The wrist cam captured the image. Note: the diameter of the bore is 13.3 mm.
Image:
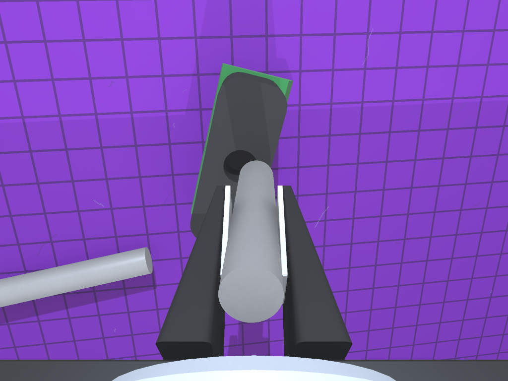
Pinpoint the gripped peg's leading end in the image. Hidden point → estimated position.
(256, 177)
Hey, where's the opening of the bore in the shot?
(240, 166)
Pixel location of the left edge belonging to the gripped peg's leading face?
(239, 177)
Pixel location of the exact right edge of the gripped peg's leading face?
(273, 176)
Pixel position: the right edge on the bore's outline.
(257, 166)
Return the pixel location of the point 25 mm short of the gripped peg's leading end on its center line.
(255, 199)
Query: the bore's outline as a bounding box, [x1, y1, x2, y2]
[223, 150, 257, 182]
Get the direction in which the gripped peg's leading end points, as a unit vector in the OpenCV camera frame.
[0.02, -0.32, 0.95]
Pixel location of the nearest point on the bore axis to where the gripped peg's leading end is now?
(240, 170)
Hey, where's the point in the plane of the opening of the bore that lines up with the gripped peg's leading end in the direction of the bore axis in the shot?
(255, 172)
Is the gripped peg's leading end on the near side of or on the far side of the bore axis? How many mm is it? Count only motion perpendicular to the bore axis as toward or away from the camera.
far side, 2.7 mm
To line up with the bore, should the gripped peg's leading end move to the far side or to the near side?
near side
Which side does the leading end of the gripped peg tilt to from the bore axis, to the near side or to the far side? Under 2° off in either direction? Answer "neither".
neither
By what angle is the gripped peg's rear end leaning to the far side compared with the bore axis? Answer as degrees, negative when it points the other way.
-1.4
